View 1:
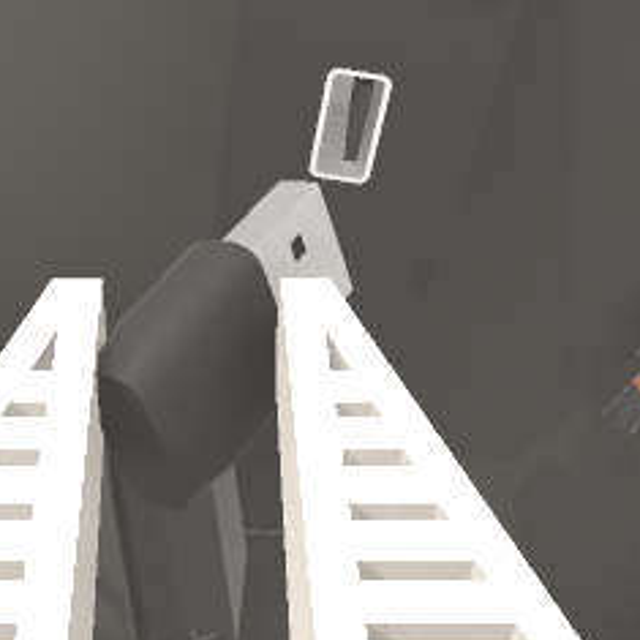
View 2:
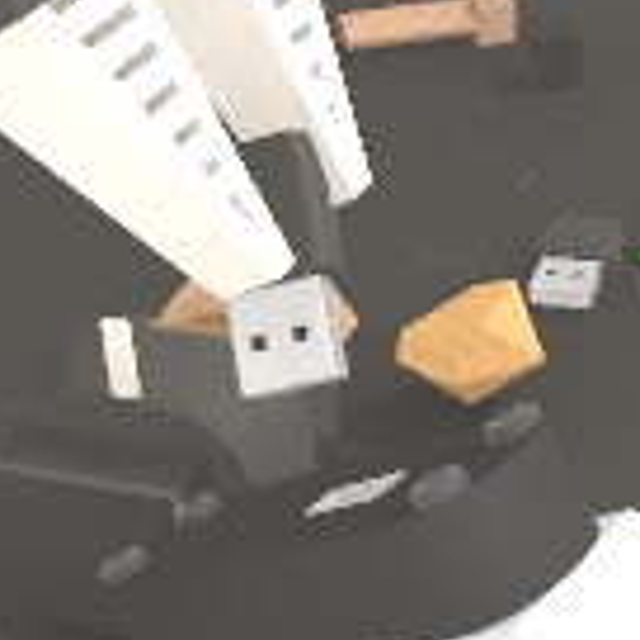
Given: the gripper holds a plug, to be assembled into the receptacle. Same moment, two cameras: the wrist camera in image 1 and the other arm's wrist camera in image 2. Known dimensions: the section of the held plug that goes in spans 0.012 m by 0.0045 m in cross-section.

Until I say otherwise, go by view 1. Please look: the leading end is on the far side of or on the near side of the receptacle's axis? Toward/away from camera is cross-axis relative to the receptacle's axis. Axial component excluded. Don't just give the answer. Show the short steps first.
View 1: leading end at (317, 235), receptacle at (349, 128)
View 2: leading end at (295, 388), receptacle at (354, 493)
Let g be the gap along the axis, d the offset away from view 1's camera, and s the offset to the right in view 1
s ≈ -1.8 mm
In view 1 it looks 10.0 mm out along the axis: 0.62 g + 0.79 d + 0.01 s = 10.0
In view 2 it looks 13.9 mm out along the axis: 0.98 g + 0.16 d - 0.15 s = 13.9
Solving: g = 13.6 mm, d = 2.0 mm
=> Far side
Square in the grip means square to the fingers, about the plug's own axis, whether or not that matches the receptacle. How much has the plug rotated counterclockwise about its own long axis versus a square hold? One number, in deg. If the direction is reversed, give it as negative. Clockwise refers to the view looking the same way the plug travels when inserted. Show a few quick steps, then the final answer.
Across its leading end, its midline runs from (298, 180) to (334, 287)
Square in the fingers, that would run from (322, 185) to (312, 281)
So it's rolled about 24° counterclockwise
=> 24
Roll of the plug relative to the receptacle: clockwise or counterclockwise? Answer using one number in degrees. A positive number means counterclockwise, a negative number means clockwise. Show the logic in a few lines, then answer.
Across its leading end, its midline runs from (298, 180) to (334, 287)
Matched to the receptacle, that would run from (327, 187) to (307, 279)
So it's rolled about 29° counterclockwise
=> 29
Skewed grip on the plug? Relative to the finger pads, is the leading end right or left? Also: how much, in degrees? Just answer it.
Right, 34°
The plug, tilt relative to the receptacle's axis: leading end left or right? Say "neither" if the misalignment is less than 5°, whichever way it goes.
Right
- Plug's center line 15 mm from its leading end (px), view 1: (231, 333)
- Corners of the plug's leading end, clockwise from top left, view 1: (278, 179), (319, 180), (355, 289), (315, 286)
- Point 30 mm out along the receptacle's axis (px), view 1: (323, 355)
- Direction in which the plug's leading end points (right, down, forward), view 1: [0.55, -0.59, 0.58]
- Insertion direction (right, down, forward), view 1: [0.16, -0.73, 0.67]
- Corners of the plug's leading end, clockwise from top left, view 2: (241, 398), (336, 375), (350, 378), (257, 399)
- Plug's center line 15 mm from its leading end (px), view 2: (273, 262)
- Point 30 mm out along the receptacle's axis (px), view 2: (230, 264)
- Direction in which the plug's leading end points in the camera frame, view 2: [0.18, 0.96, -0.20]
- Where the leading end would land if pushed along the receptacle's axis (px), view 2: (351, 489)
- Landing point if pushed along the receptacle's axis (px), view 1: (328, 142)
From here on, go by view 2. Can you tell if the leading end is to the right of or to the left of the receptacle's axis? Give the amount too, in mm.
Left, 0.1 mm
